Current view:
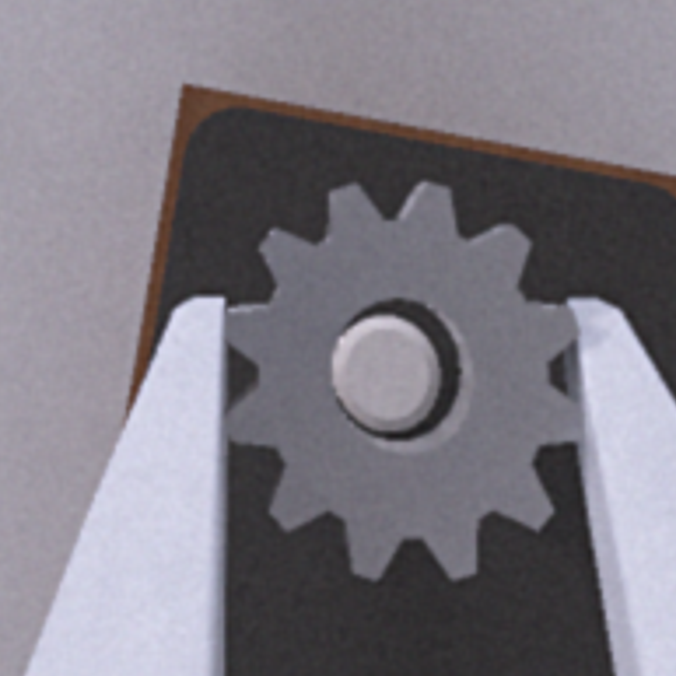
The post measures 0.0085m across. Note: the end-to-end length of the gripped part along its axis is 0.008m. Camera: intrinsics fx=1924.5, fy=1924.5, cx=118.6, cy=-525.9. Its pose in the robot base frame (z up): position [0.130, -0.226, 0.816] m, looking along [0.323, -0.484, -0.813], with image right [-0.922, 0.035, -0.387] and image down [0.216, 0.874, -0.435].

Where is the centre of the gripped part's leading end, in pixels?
(394, 367)

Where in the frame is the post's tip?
(387, 373)

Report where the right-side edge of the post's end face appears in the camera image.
(428, 373)

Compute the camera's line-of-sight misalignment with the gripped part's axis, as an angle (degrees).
5

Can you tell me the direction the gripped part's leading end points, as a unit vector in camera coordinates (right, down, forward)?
[0.06, 0.37, 0.93]

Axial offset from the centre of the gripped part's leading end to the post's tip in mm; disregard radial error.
Hard to tell from nearly end-on: probably 23 to 41 mm. A side view would settle it.

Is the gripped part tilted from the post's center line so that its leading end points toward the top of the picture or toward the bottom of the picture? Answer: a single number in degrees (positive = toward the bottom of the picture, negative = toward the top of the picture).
-3

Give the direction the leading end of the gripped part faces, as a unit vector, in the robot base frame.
[0.32, -0.12, -0.94]

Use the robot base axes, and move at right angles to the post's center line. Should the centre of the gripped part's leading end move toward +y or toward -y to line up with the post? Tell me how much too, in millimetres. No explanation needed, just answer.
0.6 mm +y

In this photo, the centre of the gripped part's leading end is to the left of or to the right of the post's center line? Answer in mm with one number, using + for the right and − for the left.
-0.5

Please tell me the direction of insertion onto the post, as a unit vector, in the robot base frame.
[0.30, -0.07, -0.95]

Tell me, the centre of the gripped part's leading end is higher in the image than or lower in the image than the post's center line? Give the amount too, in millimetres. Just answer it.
0.6 mm higher

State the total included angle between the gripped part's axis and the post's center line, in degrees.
3
